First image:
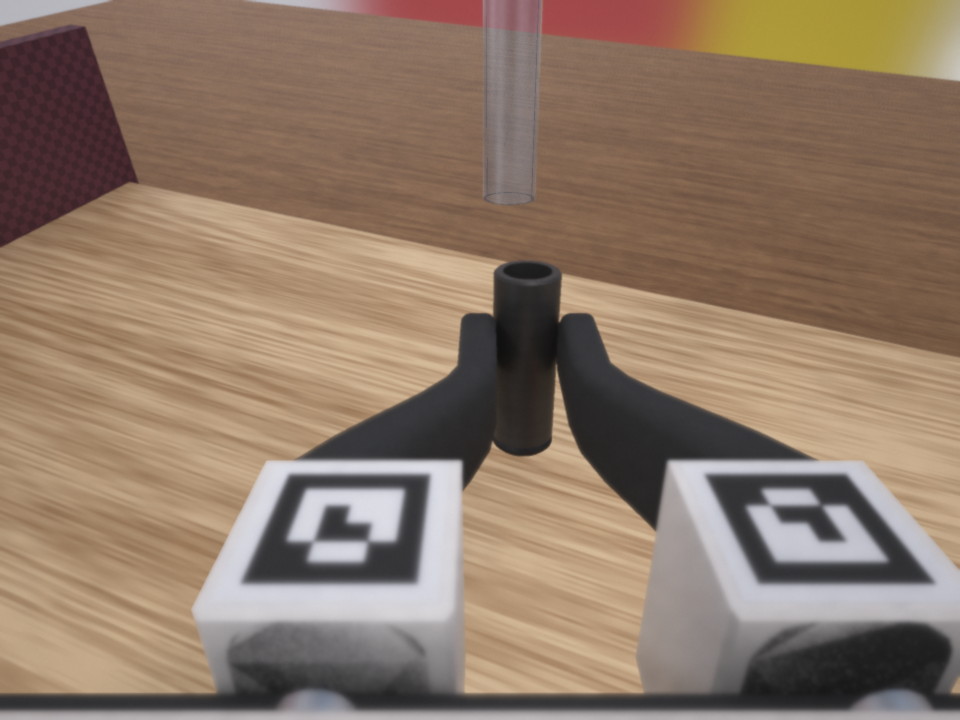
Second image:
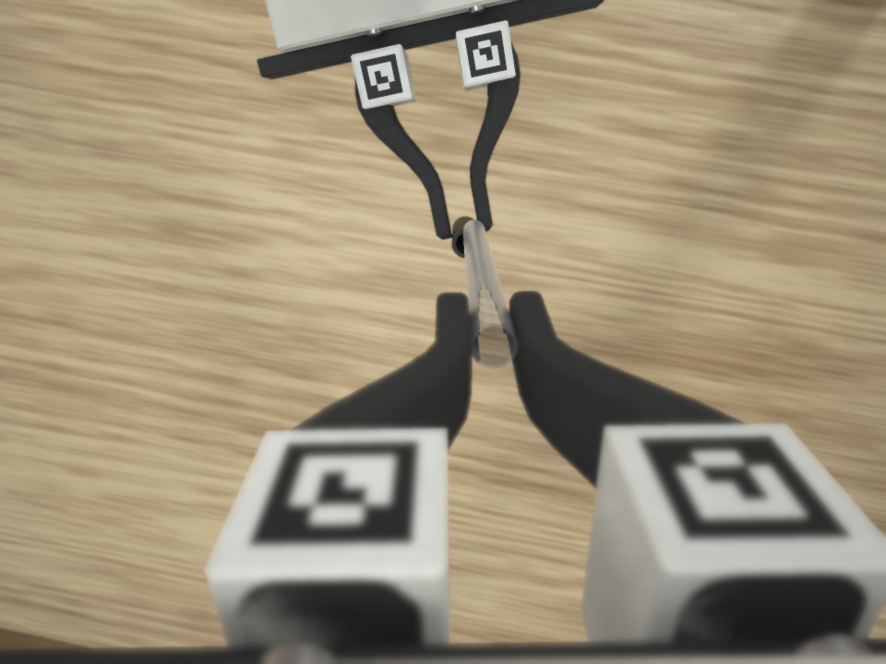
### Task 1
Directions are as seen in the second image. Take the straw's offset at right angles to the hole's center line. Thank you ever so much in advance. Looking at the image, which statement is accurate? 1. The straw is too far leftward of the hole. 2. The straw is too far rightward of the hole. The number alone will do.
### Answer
2

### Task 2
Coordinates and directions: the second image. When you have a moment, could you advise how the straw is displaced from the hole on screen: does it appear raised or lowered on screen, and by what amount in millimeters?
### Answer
Raised, 6.8 mm
